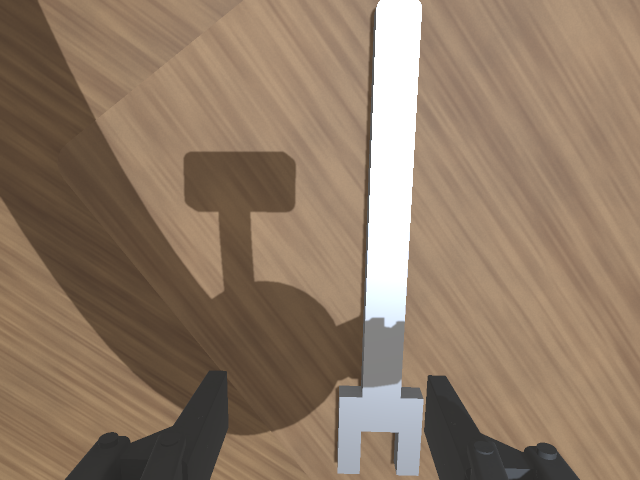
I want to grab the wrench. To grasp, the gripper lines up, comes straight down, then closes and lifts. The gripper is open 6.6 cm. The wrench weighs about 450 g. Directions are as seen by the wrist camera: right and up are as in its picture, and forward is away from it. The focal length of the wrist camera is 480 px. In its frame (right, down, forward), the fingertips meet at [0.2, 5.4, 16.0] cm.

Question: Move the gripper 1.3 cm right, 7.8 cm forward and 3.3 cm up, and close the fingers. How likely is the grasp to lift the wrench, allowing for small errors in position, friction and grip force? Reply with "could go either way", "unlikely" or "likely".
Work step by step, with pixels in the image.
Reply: Open fingertips: [284, 280] and [418, 282]
Their height above the table: 0.4 cm
Way in: clear.
The fingers overlap it by 0.7 cm from their tips.
Width at the pads: 1.9 cm
Once gripped, the pads press on it head-on.
Weight: about 450 g
Center of mass: [385, 279], 0.2 cm horizontally from the middle of where it's gripped
The pads can hold that.
Answer: likely

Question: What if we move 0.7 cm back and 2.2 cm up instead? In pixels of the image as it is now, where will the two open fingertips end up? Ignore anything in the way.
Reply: [223, 338] and [430, 342]

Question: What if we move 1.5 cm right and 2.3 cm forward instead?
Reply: [279, 379] and [453, 383]

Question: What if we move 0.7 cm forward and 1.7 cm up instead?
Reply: [231, 345] and [421, 348]

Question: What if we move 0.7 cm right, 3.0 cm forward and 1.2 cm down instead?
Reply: [260, 405] and [427, 409]
